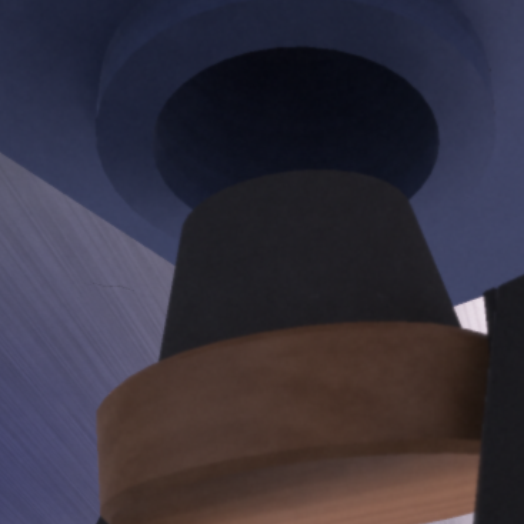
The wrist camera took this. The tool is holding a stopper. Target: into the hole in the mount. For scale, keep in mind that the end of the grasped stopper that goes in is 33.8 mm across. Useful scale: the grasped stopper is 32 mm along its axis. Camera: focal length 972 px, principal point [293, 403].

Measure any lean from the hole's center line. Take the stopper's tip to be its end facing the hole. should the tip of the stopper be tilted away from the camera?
yes
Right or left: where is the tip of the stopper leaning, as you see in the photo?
left
